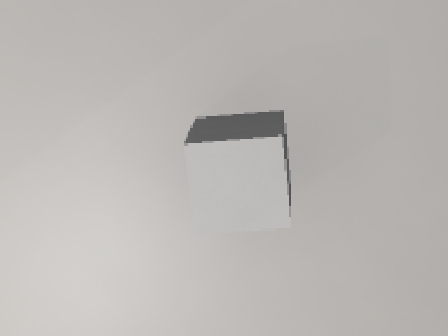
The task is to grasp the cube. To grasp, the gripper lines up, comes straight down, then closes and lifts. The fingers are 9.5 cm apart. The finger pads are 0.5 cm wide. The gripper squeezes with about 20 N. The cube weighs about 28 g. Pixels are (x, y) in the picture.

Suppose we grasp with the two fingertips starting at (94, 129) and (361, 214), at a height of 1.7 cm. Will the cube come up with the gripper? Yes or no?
Yes
